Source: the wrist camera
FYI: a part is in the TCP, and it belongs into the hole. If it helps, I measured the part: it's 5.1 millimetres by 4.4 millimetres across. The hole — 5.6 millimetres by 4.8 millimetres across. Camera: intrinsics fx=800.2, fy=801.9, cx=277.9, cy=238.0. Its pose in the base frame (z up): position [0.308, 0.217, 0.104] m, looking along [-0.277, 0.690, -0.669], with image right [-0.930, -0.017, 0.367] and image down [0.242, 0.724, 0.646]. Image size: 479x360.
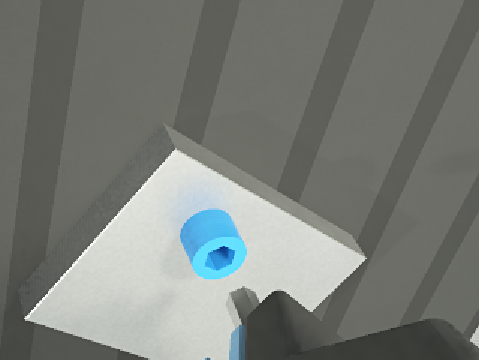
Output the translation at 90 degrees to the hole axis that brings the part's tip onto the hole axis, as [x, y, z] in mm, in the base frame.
[0.4, -0.6, 0.0]
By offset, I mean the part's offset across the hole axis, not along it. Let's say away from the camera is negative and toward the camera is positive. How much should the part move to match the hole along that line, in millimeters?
+0.7 mm
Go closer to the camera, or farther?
Closer.
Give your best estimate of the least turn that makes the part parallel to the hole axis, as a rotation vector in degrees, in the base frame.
[-1, -2, 0]
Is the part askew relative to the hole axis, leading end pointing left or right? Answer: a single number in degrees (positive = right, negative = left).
2
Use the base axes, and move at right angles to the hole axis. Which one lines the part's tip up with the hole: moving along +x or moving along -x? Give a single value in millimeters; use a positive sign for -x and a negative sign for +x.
-0.4
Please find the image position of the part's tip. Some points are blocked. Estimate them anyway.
x=239, y=297
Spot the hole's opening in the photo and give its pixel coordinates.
x=220, y=258
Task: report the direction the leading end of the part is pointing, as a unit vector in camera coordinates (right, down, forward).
[-0.33, -0.64, 0.69]
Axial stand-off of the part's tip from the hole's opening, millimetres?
8.6 mm
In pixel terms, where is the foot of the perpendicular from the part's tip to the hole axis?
x=237, y=295
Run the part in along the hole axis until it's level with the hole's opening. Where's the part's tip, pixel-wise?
x=222, y=260
